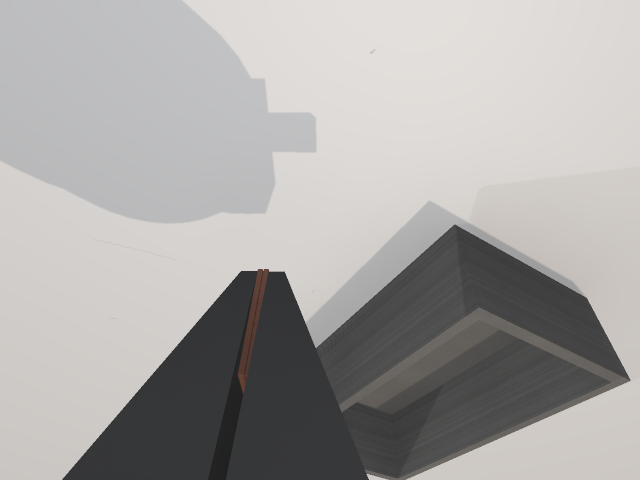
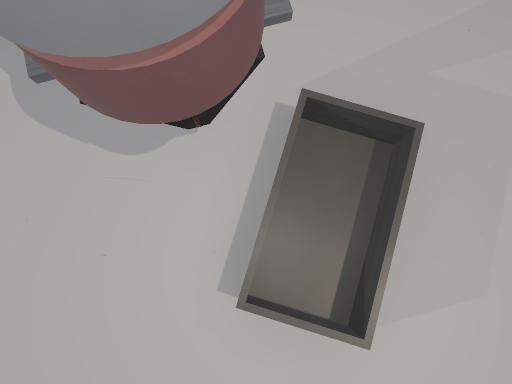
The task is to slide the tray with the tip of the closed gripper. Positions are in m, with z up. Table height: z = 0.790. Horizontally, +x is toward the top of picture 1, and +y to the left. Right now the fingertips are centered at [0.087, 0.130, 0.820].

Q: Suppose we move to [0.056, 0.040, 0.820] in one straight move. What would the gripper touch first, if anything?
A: The tray

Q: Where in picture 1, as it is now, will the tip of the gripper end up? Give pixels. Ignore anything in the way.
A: [546, 353]
